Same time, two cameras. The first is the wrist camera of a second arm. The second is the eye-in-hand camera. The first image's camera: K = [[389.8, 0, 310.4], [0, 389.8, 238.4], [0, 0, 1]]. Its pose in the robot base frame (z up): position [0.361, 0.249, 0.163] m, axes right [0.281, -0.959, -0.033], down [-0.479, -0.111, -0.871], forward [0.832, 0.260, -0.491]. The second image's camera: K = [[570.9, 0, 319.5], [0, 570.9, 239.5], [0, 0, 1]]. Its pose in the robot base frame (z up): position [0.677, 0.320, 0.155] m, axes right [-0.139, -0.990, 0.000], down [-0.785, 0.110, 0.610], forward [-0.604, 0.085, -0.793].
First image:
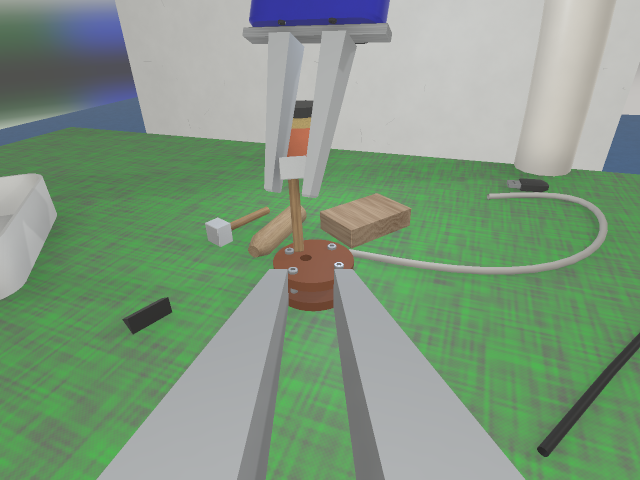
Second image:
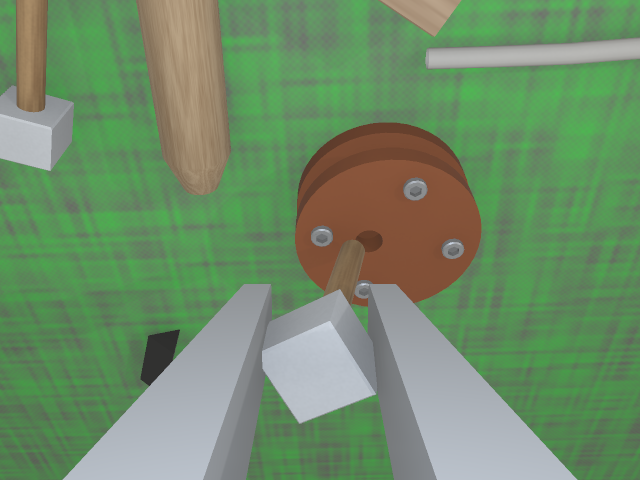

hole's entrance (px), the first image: (305, 257)
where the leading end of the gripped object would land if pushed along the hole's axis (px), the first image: (299, 256)
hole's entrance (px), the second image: (368, 241)
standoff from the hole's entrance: 0.0043 m
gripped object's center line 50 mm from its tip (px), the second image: (324, 341)
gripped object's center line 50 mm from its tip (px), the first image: (293, 176)
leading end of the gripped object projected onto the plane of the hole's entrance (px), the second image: (352, 241)
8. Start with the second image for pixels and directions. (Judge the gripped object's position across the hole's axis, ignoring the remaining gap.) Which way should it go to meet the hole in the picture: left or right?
Right
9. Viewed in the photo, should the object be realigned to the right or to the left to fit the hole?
Right
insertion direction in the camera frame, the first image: [0.03, 0.87, 0.49]
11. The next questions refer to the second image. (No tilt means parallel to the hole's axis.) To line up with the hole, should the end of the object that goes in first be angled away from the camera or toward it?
toward
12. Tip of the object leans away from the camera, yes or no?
Yes
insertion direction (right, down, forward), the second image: [0.00, -0.61, 0.79]
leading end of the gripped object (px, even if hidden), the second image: (352, 250)
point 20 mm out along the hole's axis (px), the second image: (374, 287)
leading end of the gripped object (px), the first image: (299, 251)
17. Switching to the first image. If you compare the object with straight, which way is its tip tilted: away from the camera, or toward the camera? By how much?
Toward the camera, 19 degrees
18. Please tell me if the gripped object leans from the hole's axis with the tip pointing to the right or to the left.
right
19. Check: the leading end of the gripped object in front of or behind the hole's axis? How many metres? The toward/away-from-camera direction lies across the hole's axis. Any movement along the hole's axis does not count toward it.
behind, 0.0023 m
